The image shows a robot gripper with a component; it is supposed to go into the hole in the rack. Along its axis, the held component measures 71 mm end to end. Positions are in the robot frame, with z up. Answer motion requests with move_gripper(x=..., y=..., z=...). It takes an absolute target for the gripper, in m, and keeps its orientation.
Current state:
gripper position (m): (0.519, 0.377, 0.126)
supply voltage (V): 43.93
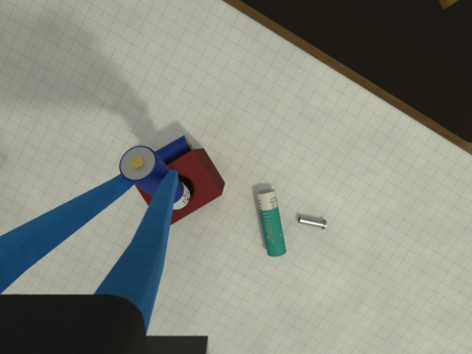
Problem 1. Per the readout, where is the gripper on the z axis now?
0.126
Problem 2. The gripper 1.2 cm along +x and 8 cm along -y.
move_gripper(x=0.531, y=0.297, z=0.126)
